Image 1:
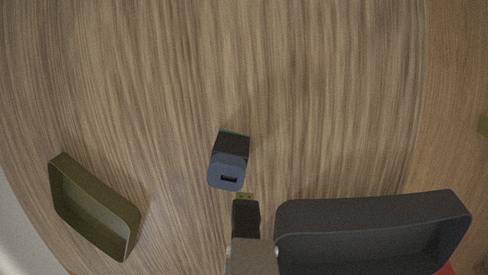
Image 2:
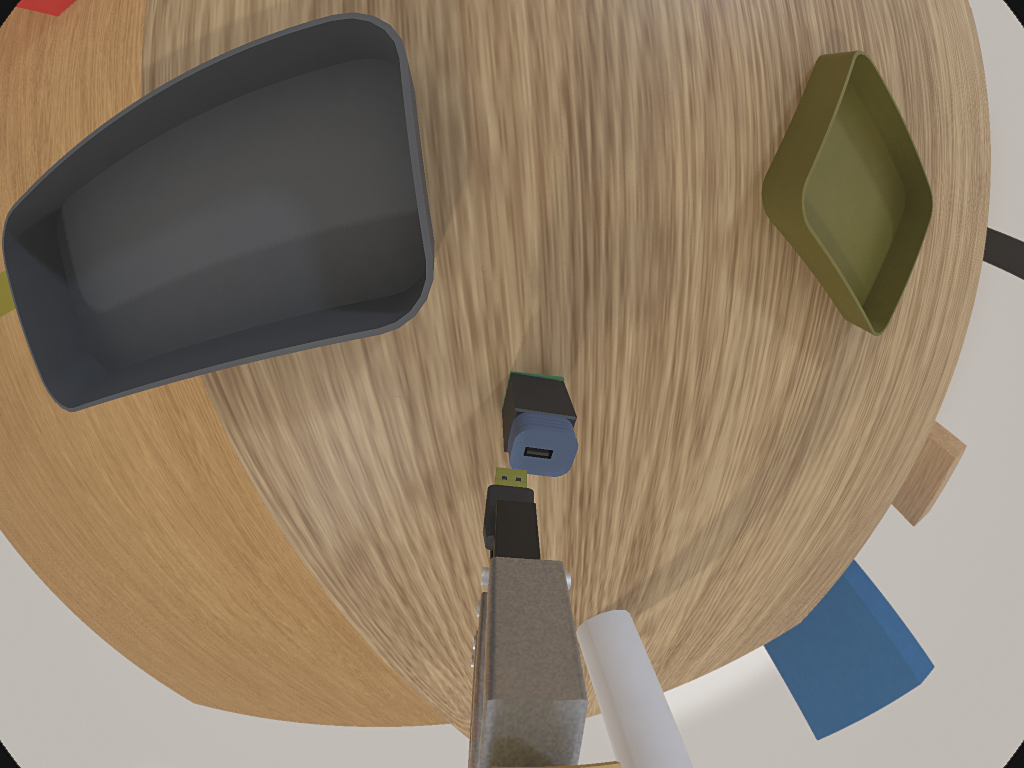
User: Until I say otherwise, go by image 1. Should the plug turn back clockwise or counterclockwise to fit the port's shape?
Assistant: clockwise
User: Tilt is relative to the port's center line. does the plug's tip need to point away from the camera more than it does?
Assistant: no
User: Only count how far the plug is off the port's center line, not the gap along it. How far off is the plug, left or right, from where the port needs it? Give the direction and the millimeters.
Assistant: 13 mm right
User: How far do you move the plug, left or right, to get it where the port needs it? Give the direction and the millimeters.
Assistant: 13 mm left
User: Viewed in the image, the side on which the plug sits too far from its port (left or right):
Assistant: Right
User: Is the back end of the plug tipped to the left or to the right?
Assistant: right
